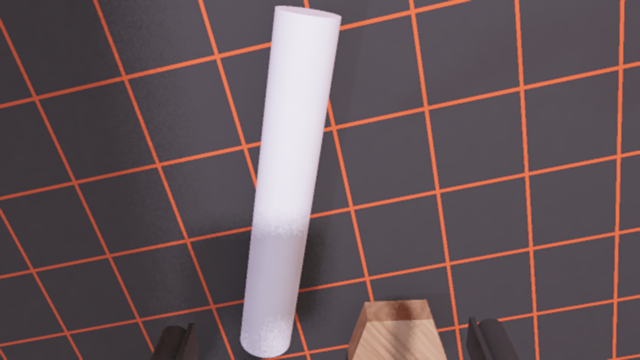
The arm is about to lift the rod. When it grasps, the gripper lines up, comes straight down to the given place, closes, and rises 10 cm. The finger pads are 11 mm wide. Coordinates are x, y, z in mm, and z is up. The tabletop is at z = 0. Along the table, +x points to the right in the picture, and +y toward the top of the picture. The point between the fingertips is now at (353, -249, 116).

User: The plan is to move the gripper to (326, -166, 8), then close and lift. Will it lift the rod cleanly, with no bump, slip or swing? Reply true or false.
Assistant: true

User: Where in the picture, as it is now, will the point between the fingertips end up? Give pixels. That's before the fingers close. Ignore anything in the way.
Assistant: (267, 10)

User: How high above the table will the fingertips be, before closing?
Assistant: 8 mm

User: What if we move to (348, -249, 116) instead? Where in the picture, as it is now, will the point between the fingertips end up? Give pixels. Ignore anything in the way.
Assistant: (316, 334)

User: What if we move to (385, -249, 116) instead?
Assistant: (437, 334)

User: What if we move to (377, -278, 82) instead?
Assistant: (392, 332)

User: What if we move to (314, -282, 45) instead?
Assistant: (243, 284)

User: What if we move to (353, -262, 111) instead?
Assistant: (332, 353)

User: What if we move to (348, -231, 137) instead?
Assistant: (315, 334)

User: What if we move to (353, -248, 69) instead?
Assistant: (329, 249)
